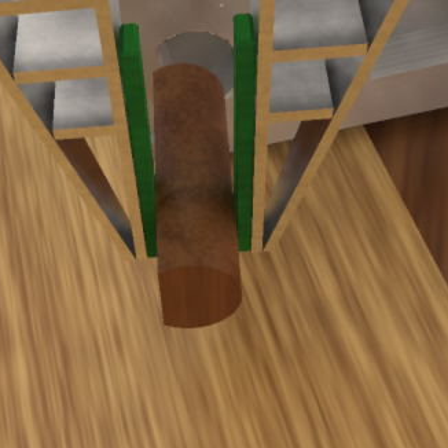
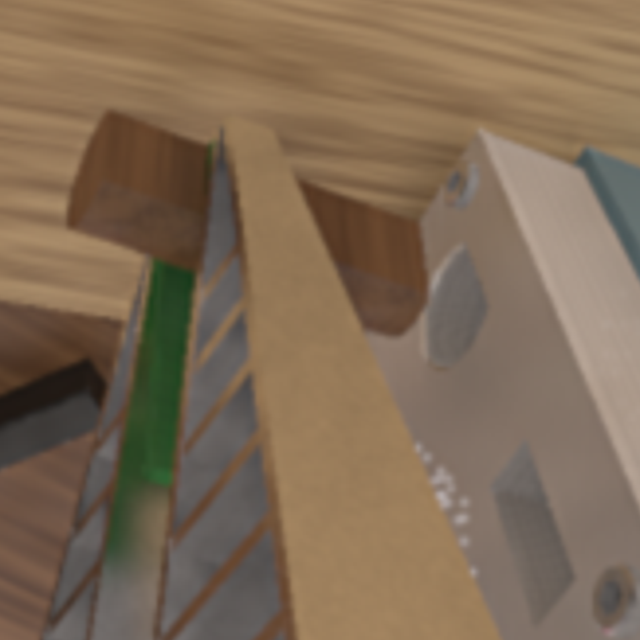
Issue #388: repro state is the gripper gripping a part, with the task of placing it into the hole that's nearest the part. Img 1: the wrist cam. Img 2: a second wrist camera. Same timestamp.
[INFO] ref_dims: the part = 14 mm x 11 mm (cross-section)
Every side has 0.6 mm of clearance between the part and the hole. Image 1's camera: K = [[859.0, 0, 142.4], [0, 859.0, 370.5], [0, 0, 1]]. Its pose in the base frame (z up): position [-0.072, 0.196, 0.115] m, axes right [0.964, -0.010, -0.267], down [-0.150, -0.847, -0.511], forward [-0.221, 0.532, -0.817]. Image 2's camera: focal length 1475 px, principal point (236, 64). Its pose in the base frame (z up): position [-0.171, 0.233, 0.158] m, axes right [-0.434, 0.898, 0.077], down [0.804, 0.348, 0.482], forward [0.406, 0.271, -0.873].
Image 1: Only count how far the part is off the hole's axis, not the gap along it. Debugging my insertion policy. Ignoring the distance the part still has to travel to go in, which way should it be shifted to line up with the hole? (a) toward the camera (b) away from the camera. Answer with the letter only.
b

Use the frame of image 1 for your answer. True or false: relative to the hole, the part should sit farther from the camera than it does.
True

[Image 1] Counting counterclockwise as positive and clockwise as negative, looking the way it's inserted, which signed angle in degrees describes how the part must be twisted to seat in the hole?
10.2°

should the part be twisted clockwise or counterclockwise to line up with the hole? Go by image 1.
counterclockwise

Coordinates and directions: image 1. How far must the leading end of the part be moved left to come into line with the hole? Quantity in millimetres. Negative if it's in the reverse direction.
-2

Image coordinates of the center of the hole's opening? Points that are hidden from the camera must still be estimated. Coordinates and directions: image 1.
(194, 72)

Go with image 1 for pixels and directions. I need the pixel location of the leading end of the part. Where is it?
(180, 100)

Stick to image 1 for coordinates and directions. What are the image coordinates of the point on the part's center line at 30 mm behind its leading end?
(187, 244)

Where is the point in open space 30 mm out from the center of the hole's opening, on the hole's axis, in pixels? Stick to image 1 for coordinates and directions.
(202, 208)

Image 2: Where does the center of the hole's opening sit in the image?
(455, 304)

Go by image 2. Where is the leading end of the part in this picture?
(407, 279)

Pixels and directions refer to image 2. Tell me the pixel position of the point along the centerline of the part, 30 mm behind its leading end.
(171, 196)

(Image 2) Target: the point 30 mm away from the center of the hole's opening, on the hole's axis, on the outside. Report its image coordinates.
(227, 224)

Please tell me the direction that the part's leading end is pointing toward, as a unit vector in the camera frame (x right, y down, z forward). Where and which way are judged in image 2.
[0.90, 0.35, 0.27]

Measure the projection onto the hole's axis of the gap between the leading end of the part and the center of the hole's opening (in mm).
8 mm

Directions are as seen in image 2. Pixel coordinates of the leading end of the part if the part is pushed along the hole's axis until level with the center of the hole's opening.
(467, 301)

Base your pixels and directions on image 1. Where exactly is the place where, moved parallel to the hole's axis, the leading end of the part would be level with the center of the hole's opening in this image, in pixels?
(179, 66)
